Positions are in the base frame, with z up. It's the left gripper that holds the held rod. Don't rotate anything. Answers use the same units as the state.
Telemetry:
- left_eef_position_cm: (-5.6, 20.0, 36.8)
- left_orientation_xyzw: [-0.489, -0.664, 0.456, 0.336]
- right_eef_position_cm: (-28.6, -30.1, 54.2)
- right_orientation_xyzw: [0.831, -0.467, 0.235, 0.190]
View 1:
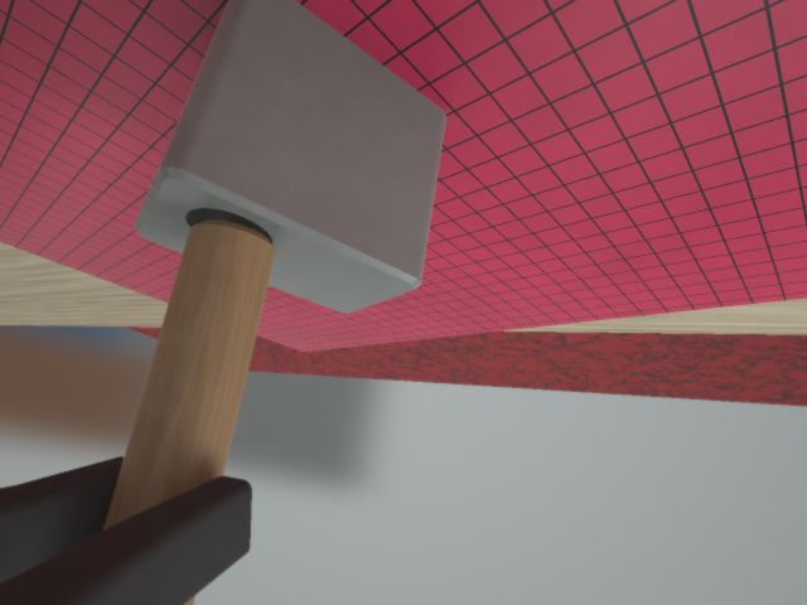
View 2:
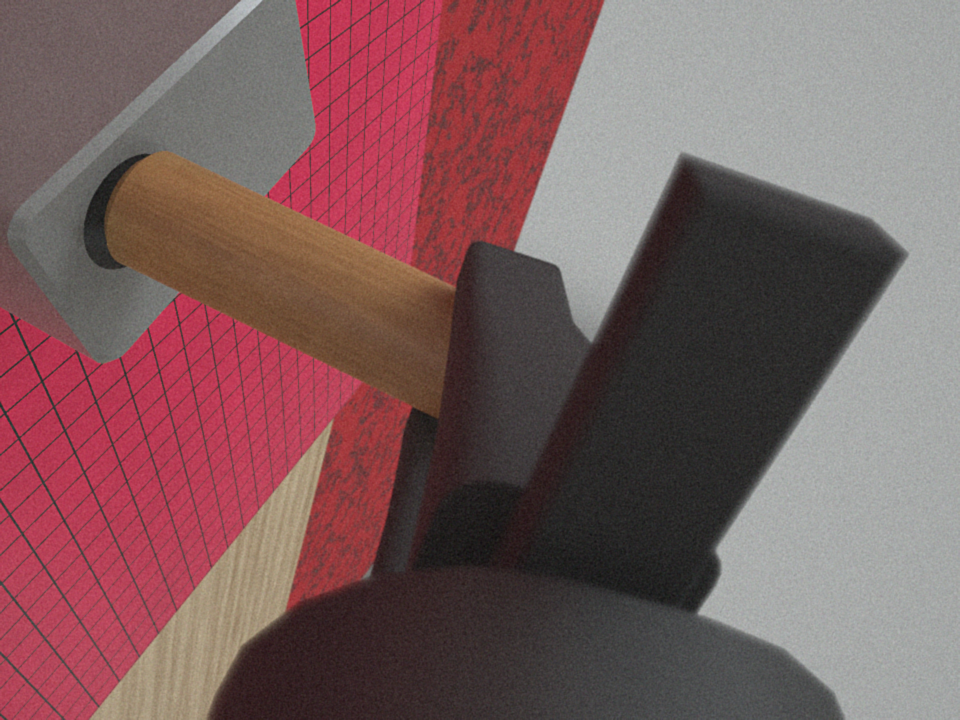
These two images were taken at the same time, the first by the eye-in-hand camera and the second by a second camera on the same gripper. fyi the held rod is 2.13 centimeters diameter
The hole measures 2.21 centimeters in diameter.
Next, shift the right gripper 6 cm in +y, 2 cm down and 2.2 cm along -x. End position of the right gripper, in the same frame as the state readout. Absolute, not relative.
(-30.8, -24.1, 52.2)
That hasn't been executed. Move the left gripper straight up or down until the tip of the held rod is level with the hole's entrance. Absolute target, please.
(-5.6, 20.0, 36.7)
